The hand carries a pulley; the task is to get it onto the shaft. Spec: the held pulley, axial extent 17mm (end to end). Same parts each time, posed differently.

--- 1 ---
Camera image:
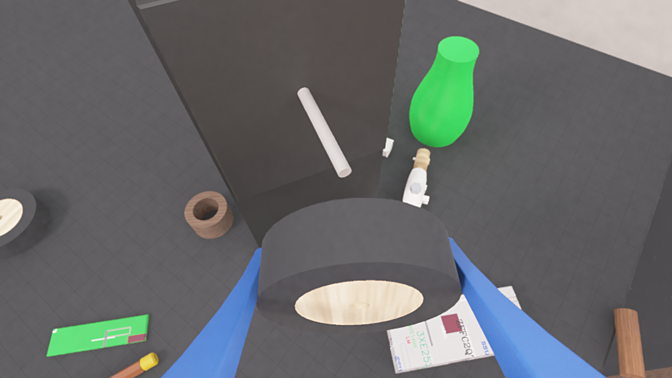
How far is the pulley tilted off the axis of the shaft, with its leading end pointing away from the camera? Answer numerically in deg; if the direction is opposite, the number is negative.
+9.3
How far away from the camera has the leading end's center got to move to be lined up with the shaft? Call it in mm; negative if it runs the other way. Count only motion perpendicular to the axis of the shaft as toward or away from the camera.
+5.2
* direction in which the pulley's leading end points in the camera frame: [-0.05, -0.80, 0.60]

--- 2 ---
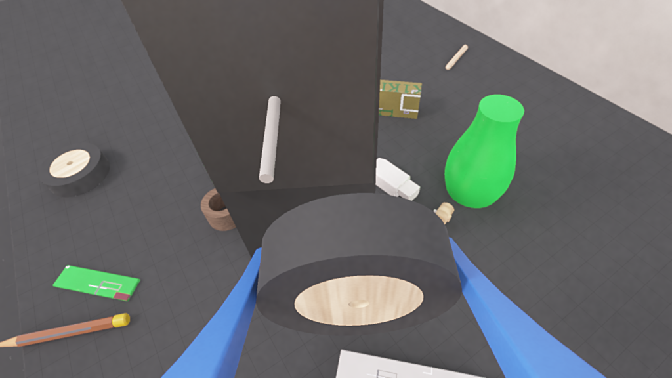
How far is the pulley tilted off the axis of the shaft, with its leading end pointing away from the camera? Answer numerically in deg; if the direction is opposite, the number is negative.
0.0
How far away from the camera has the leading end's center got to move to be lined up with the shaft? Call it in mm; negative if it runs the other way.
+4.0
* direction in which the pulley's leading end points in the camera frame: [-0.04, -0.78, 0.63]

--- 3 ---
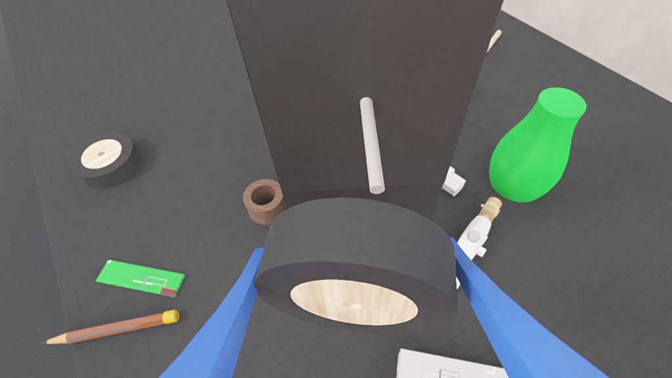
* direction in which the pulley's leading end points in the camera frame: [0.14, -0.80, 0.58]

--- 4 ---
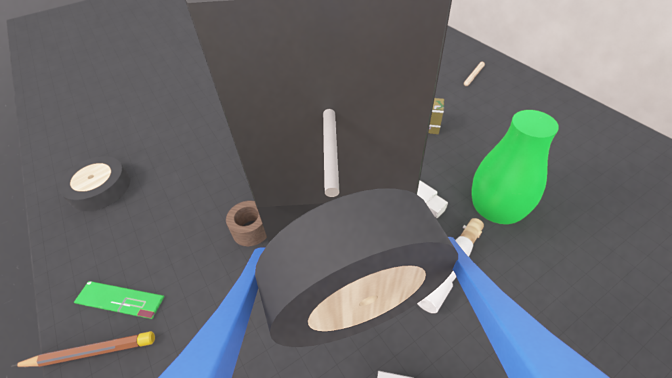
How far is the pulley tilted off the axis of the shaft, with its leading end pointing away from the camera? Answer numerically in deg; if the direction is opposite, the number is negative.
-3.7
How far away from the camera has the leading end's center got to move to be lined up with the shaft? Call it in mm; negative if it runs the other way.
+0.5
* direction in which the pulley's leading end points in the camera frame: [-0.36, -0.74, 0.58]

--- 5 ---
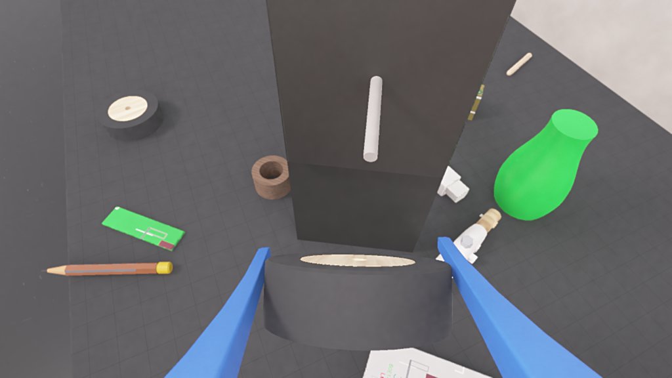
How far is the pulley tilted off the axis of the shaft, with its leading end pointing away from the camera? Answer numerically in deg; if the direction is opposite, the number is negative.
-31.3
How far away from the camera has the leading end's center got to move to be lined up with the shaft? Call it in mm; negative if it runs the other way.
-3.7
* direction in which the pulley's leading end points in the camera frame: [0.02, -0.99, 0.10]

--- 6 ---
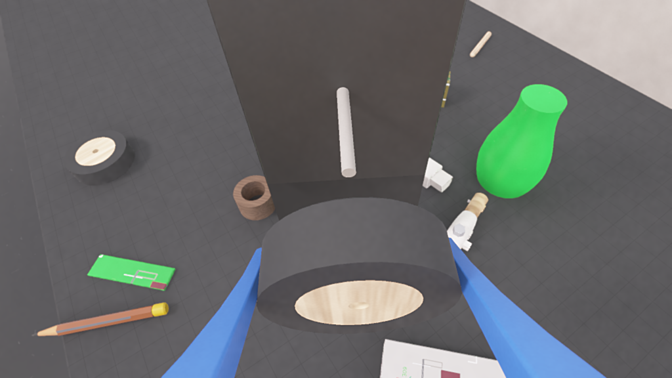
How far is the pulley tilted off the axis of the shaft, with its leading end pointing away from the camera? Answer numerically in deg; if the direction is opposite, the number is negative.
0.0
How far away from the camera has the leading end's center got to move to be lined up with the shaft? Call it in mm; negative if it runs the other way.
0.0
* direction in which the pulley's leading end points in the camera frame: [-0.05, -0.80, 0.60]
